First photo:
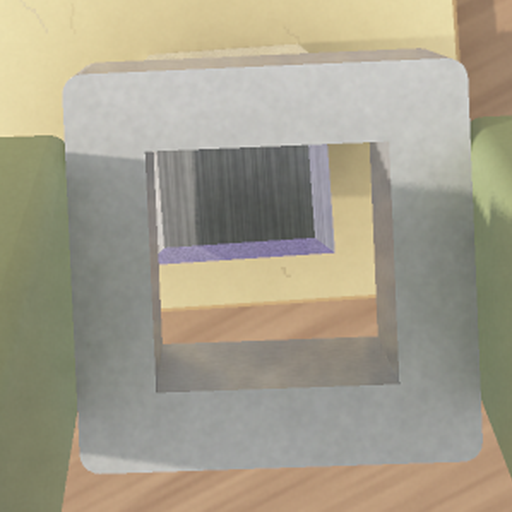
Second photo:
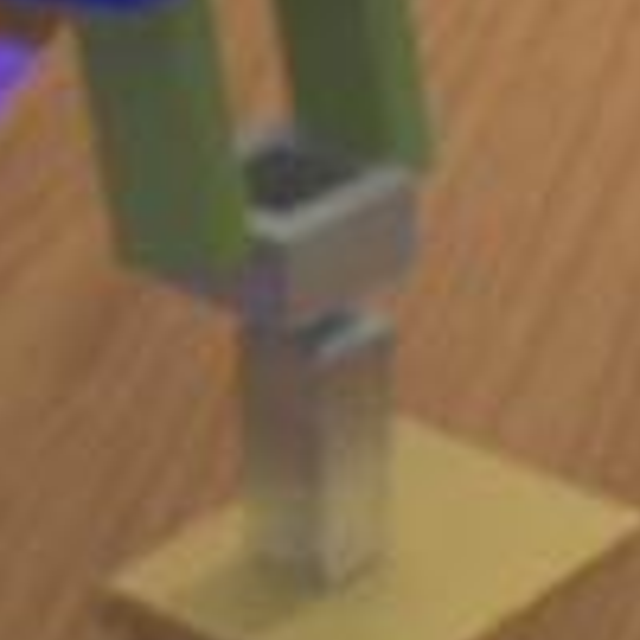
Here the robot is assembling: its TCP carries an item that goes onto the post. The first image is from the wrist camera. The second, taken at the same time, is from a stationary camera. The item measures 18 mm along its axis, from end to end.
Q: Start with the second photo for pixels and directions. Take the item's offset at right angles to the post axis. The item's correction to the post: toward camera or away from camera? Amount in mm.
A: Toward camera, 1.8 mm.
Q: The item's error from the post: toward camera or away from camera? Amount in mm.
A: Away from camera, 1.8 mm.
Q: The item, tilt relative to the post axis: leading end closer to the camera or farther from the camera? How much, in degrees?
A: 0°
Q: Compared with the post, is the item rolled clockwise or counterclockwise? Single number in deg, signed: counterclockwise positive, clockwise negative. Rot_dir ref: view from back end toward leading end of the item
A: -2
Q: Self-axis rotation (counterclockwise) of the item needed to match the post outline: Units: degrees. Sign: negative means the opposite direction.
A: +2
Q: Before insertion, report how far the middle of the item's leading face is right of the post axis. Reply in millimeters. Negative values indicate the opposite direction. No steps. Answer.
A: -5.8
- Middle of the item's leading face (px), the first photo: (265, 233)
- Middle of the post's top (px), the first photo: (233, 167)
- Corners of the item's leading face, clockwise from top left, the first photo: (78, 63), (437, 47), (451, 404), (95, 416)
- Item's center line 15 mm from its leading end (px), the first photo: (270, 261)
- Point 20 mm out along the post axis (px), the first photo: (237, 195)
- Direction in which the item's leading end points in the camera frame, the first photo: [0.04, -0.03, 1.00]
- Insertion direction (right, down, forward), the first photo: [0.04, -0.03, 1.00]
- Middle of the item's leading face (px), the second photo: (280, 272)
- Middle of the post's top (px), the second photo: (314, 315)
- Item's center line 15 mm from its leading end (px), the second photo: (278, 194)
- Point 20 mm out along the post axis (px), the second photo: (312, 211)
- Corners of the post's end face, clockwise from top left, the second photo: (252, 318), (309, 287), (376, 312), (319, 345)
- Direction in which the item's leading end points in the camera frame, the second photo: [0.04, 0.90, 0.43]
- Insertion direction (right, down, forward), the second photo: [0.04, 0.90, 0.43]
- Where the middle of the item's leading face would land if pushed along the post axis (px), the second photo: (281, 311)
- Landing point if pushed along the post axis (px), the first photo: (262, 220)
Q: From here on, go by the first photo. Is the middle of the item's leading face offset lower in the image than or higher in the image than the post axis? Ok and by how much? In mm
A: Lower, 5.3 mm
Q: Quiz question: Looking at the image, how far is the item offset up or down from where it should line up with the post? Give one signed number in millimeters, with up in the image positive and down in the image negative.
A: -5.3 mm
